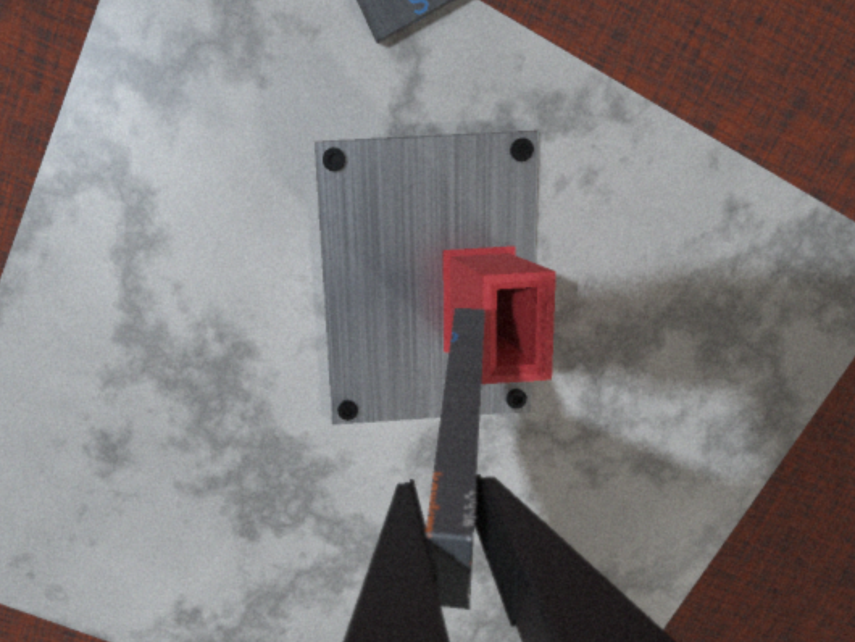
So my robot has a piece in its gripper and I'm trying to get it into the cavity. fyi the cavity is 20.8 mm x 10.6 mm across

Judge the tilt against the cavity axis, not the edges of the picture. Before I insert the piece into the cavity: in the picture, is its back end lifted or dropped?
Dropped

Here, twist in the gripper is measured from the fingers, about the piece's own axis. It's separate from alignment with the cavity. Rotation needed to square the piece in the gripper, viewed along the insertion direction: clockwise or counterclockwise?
Clockwise

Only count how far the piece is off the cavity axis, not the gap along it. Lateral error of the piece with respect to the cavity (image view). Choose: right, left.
Left

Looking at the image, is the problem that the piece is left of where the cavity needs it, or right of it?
It's left of it.

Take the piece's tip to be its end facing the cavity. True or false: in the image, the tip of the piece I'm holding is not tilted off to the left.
True

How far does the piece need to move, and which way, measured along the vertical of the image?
0.8 mm toward the top
